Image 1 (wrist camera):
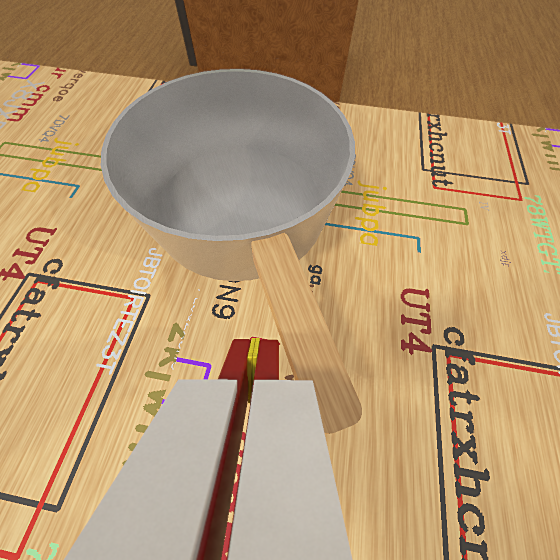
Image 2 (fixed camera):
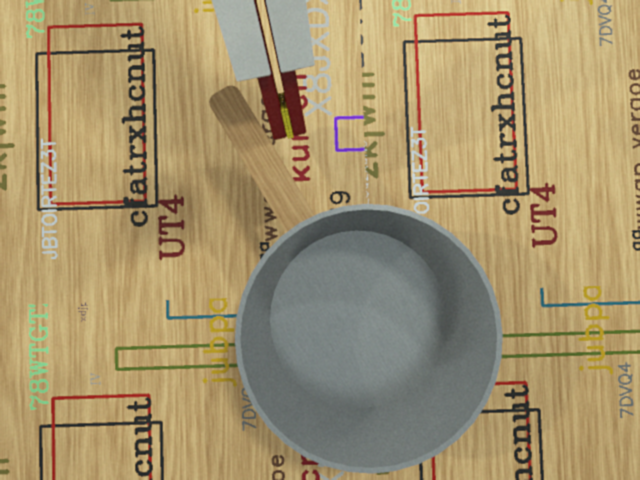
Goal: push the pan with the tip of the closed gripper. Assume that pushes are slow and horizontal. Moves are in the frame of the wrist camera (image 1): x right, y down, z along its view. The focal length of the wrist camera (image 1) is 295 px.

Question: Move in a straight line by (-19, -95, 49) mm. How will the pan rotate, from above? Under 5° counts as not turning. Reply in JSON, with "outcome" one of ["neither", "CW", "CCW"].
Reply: {"outcome": "neither"}

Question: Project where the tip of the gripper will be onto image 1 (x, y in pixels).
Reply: (233, 194)

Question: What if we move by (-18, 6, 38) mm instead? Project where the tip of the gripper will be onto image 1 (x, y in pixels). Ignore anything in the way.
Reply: (231, 351)

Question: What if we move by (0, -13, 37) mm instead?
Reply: (260, 321)

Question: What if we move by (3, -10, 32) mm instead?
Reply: (265, 327)
